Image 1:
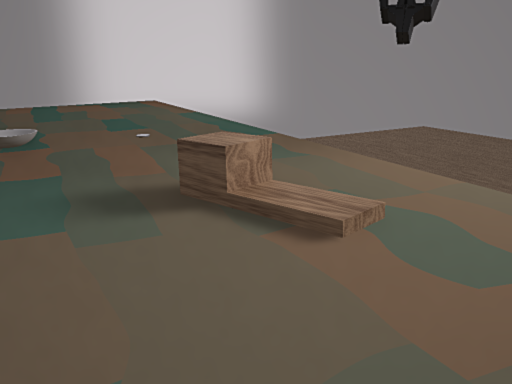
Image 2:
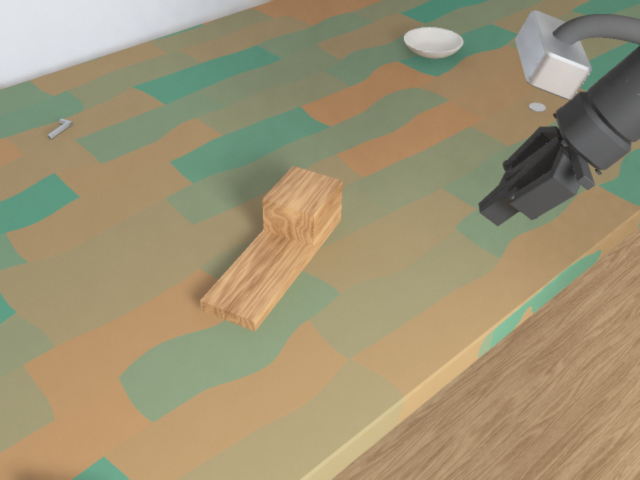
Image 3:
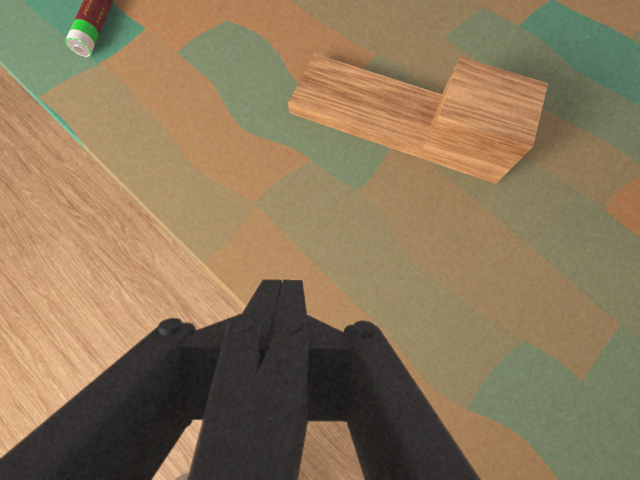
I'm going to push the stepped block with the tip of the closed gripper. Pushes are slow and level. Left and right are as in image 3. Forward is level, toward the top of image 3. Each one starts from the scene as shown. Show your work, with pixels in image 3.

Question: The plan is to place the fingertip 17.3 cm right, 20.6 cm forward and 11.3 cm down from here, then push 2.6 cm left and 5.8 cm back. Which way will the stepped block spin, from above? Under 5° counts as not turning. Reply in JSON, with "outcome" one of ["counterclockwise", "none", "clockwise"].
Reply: Center of mass: (441, 116)
Path: (521, 67) to (501, 129)
Looking along the push, its line passes 4.4 cm left of the center of mass.
Pushing on the left turns it clockwise.
Answer: {"outcome": "clockwise"}

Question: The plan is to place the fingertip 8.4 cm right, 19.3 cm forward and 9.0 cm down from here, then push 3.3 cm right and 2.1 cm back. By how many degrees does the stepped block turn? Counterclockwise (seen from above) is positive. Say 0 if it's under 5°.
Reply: Center of mass: (441, 116)
Path: (419, 57) to (468, 81)
Looking along the push, its line passes 2.1 cm left of the center of mass.
Pushing on the left turns it clockwise.
Answer: -11
